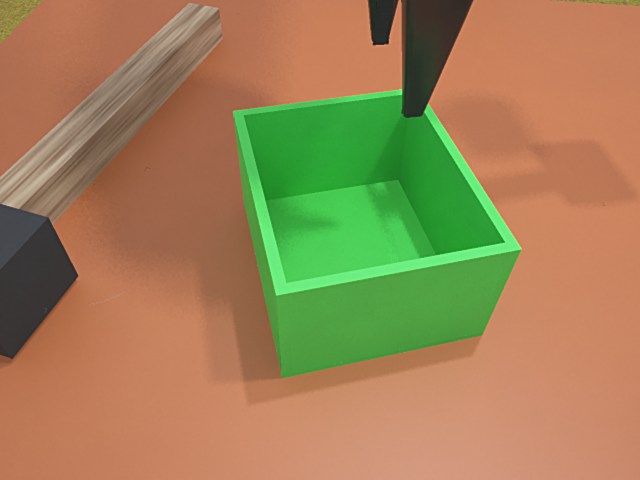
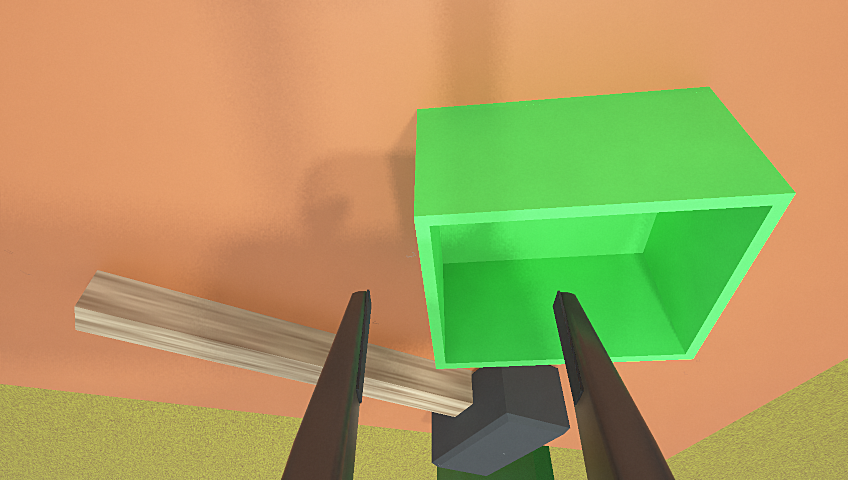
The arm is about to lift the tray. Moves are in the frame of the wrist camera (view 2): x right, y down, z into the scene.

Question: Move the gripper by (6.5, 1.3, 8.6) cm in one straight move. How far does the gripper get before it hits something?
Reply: About 3.3 cm

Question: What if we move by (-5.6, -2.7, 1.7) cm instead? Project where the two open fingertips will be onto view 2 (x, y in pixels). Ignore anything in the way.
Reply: (196, 203) and (359, 204)

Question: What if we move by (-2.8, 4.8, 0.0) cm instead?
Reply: (268, 469) and (452, 470)

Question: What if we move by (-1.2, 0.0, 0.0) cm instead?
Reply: (326, 297) and (510, 298)

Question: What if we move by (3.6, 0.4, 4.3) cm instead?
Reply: (481, 294) and (620, 295)

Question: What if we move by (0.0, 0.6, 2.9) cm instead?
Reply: (380, 304) and (531, 305)

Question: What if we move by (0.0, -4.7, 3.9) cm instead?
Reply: (382, 152) and (524, 152)

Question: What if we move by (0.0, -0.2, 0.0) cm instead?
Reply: (370, 288) and (554, 289)

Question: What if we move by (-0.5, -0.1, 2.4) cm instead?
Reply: (364, 284) and (520, 285)
